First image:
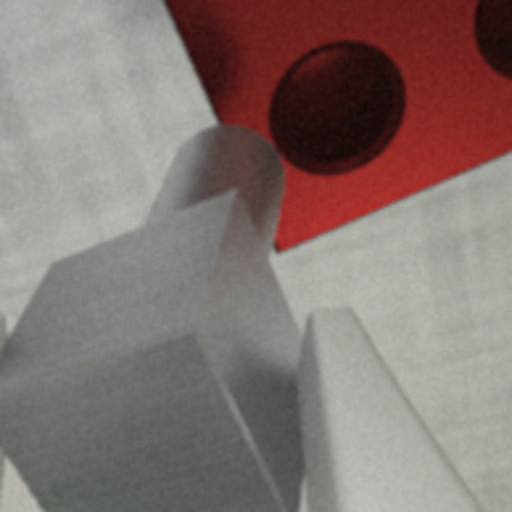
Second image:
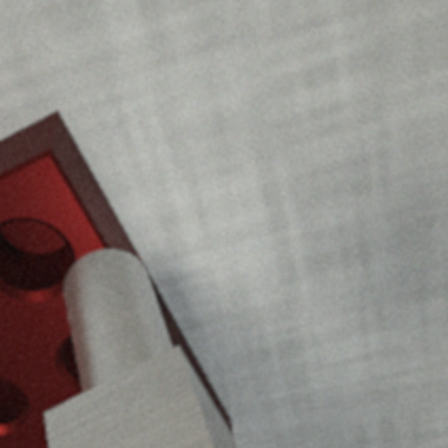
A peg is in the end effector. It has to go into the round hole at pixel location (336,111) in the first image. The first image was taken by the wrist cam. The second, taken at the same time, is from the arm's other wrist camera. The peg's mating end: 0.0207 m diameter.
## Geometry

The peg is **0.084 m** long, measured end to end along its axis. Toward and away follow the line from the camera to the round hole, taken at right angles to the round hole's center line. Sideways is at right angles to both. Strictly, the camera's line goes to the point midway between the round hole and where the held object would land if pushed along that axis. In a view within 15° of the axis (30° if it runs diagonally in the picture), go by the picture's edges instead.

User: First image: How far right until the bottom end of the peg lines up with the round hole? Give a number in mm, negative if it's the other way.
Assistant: 22.1
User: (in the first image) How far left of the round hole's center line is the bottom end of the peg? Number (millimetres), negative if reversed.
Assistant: 22.1
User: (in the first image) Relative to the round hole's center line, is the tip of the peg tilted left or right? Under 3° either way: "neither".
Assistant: right
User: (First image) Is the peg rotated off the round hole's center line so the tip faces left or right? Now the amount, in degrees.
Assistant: right, 10°
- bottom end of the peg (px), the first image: (226, 182)
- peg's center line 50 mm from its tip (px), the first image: (181, 319)
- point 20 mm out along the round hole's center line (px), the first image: (353, 148)
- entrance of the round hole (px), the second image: (28, 261)
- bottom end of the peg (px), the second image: (106, 287)
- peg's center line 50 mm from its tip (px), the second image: (144, 430)
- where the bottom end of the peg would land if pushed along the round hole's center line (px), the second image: (109, 242)
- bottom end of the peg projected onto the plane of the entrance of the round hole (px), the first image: (220, 142)
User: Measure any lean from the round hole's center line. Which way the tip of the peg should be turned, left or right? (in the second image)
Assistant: It should be turned to the right.
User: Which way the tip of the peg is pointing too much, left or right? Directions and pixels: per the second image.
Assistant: It points too much to the left.
